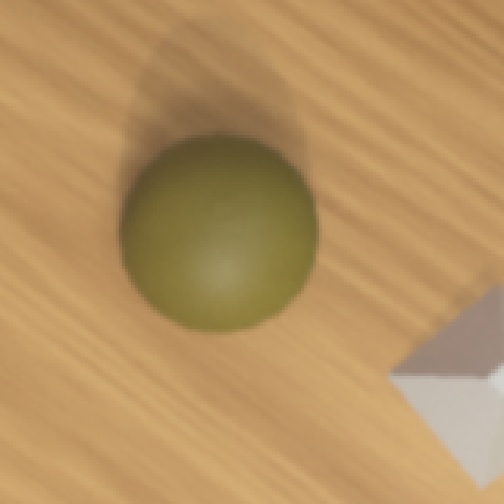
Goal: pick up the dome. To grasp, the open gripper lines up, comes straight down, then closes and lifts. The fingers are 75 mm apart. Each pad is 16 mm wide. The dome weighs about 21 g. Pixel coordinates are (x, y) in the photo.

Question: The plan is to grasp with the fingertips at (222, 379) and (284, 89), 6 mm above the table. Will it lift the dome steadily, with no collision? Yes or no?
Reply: Yes
